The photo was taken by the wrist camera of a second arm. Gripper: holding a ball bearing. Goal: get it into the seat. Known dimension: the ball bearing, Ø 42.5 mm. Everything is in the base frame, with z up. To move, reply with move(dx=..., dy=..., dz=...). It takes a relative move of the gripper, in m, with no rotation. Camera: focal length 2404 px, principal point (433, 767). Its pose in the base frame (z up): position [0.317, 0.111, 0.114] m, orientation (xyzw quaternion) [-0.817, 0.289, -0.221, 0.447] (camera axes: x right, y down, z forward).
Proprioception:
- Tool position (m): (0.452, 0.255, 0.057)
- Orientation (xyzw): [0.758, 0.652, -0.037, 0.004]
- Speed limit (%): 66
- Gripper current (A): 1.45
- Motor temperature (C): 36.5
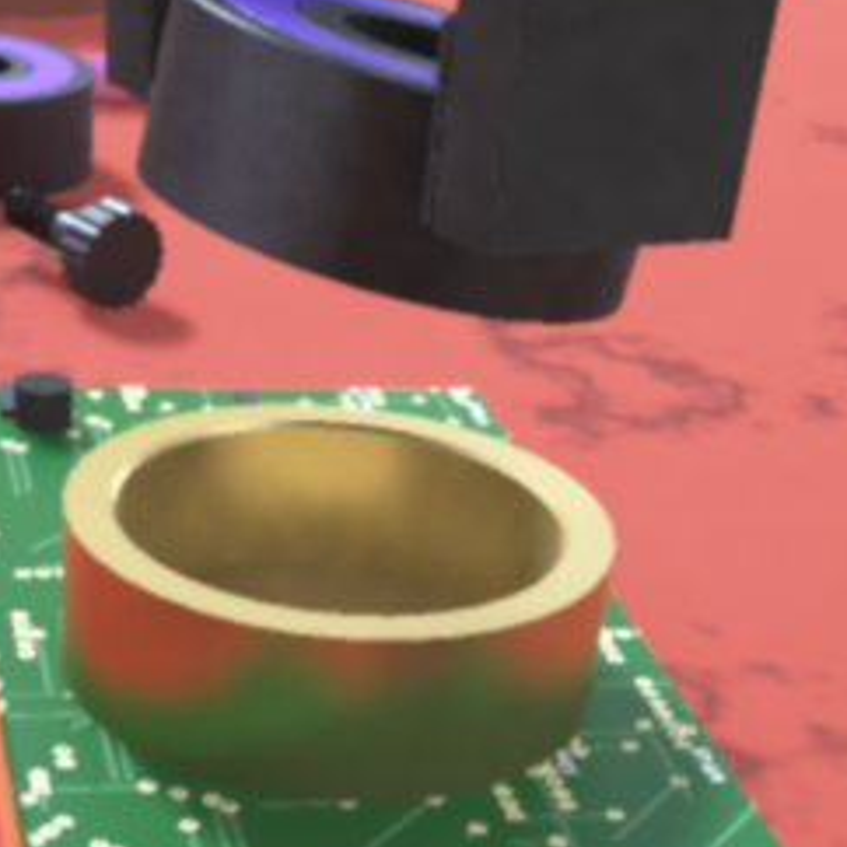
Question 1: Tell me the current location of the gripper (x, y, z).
(0.452, 0.255, 0.057)
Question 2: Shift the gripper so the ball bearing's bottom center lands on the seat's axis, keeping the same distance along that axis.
move(dx=0.008, dy=0.011, dz=0.000)
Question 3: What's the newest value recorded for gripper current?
1.45 A
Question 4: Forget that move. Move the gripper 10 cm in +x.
move(dx=0.100, dy=0.000, dz=0.000)
